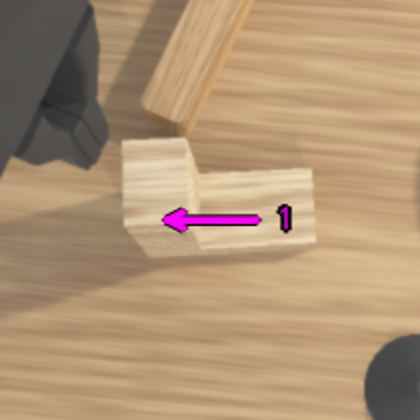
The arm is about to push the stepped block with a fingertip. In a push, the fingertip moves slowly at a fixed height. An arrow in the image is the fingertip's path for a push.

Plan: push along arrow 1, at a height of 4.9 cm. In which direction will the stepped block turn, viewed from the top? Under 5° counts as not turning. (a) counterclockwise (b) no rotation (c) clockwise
c

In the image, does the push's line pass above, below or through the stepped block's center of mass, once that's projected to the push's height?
Below it
